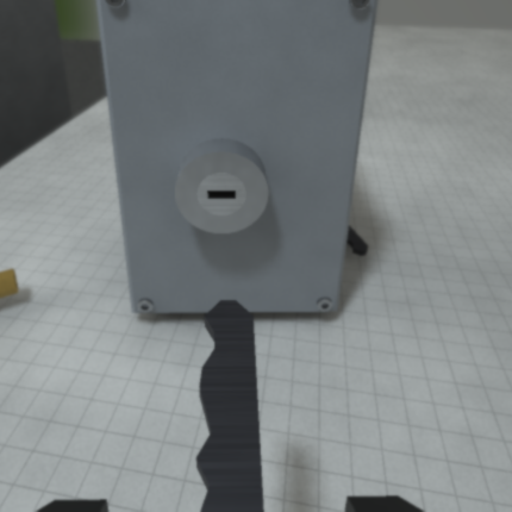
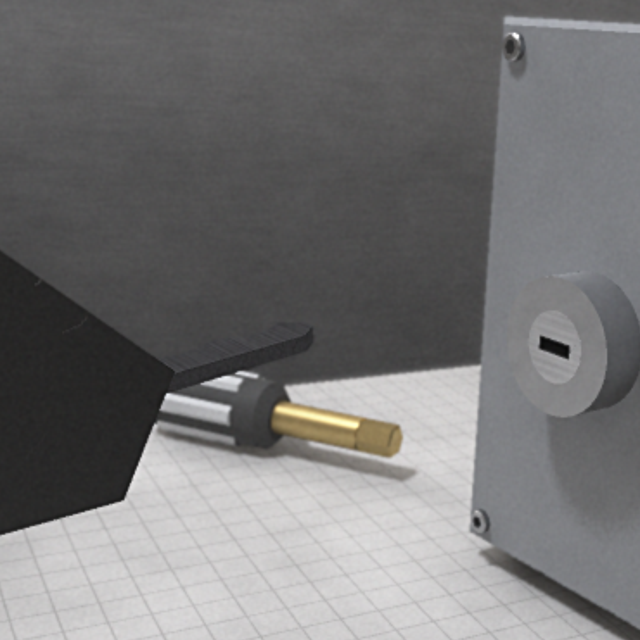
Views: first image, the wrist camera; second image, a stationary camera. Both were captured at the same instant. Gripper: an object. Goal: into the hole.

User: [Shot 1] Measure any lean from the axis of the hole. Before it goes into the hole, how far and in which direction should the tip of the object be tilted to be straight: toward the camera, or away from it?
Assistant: 7° away from the camera
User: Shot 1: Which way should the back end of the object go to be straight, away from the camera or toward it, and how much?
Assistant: Toward the camera, 7 degrees.
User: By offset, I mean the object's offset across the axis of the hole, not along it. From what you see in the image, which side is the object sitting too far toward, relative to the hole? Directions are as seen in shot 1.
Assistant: The right
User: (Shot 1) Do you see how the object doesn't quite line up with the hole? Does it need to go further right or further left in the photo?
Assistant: It needs to go further left.
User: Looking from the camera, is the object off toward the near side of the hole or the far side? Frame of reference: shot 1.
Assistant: Near side
